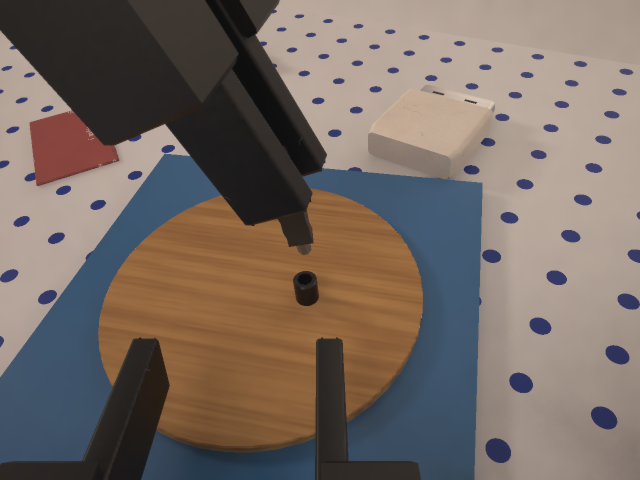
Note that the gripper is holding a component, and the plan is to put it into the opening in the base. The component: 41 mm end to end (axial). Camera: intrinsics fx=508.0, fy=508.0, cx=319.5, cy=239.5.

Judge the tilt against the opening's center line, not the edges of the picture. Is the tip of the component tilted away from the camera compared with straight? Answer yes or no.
yes

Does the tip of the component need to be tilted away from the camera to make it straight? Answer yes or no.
no

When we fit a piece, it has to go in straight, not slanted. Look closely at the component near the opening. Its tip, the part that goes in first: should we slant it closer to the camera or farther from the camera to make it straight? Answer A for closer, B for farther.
A

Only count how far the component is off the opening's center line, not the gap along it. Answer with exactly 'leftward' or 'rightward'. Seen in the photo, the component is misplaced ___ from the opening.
rightward

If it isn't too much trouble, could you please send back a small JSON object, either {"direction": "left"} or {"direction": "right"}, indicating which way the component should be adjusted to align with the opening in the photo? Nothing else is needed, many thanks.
{"direction": "left"}

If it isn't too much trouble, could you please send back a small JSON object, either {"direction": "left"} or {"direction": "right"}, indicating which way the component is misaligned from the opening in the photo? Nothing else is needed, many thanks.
{"direction": "right"}

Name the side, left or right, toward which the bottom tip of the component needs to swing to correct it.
left

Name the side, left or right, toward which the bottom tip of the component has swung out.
right
